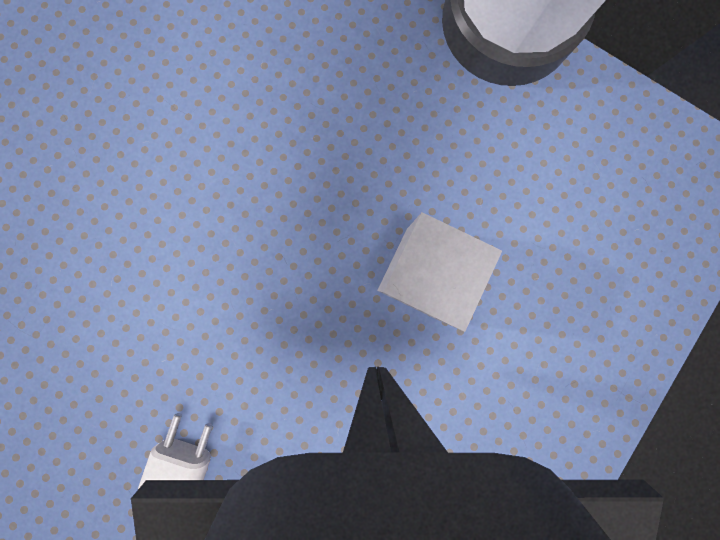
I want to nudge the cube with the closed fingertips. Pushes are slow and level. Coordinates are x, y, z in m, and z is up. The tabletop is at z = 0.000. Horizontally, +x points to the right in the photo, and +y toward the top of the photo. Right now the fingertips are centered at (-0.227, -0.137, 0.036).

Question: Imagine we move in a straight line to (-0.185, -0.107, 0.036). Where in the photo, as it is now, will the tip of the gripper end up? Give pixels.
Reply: (459, 311)

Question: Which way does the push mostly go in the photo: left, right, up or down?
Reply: right

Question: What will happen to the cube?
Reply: It slides, and turns counterclockwise by about 20° (seen from above).

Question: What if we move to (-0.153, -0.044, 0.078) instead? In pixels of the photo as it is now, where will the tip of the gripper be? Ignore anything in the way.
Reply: (578, 154)

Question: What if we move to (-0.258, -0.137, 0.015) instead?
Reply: (320, 360)

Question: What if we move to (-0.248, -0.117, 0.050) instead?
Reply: (334, 336)

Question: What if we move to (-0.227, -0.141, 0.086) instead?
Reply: (387, 427)

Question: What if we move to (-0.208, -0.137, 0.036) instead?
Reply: (415, 370)

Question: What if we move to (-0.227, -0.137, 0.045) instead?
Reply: (377, 375)
